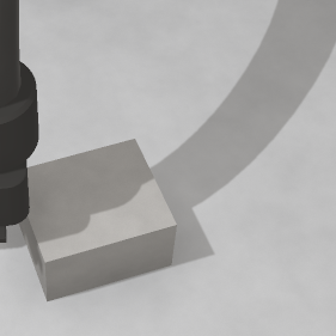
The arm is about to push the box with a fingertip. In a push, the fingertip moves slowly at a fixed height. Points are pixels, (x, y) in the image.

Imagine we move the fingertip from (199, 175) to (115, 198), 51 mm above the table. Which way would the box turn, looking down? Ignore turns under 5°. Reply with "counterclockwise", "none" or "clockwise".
none
